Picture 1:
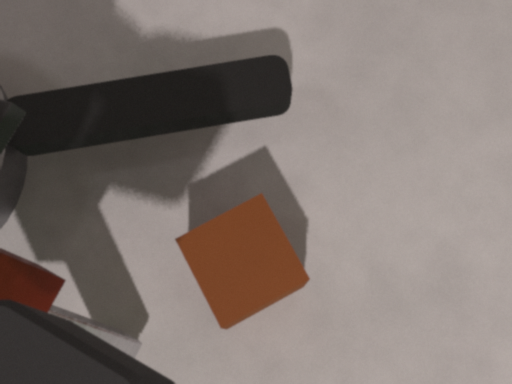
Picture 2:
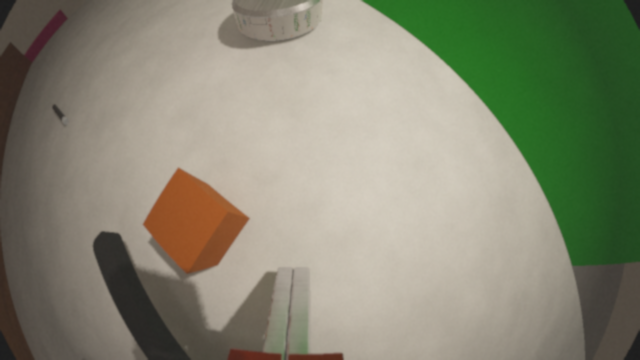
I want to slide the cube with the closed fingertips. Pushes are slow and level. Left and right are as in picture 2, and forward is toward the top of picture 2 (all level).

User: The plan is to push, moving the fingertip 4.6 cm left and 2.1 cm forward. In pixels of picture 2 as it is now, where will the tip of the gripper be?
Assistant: [216, 234]

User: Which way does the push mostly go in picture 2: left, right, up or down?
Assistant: left

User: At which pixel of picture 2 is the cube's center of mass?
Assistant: [197, 221]

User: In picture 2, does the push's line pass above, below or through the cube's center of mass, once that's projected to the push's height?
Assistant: Through it

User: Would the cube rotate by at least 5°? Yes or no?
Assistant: No

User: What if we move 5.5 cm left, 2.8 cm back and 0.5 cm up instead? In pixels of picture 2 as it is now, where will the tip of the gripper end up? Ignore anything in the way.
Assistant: [202, 313]
